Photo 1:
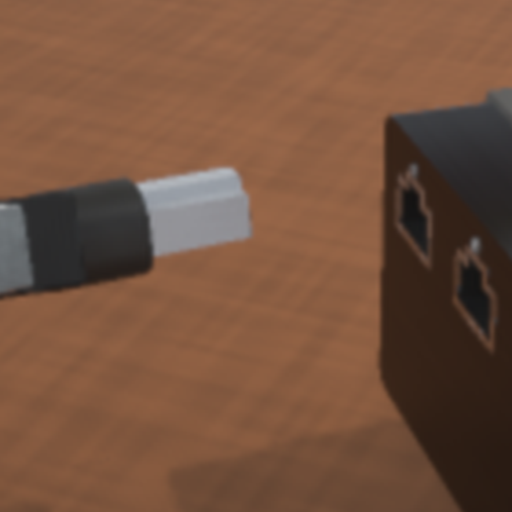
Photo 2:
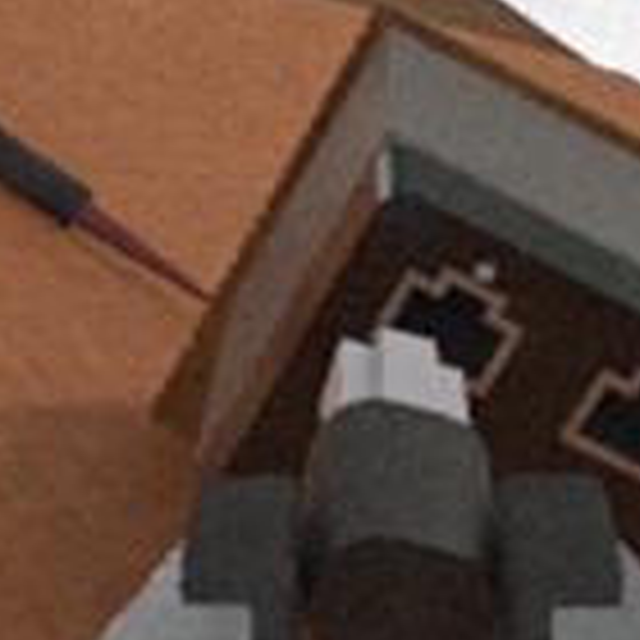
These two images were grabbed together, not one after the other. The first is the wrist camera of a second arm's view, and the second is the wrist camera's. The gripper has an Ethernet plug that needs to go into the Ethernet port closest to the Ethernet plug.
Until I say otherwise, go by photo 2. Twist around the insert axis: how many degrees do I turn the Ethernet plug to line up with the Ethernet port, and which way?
12°, clockwise
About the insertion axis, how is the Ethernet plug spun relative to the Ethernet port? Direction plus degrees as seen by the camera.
CCW 12°
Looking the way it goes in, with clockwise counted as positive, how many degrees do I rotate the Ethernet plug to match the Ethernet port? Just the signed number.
+12
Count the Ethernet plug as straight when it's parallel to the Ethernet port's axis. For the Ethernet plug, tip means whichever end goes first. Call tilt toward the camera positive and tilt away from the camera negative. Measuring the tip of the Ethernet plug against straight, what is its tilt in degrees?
+3°
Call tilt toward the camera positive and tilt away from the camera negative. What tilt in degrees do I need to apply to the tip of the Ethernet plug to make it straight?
-3°
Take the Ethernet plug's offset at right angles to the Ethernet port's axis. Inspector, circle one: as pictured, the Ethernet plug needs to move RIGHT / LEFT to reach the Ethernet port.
Right
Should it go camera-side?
No.
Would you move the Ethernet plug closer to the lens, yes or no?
No
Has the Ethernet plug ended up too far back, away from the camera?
No
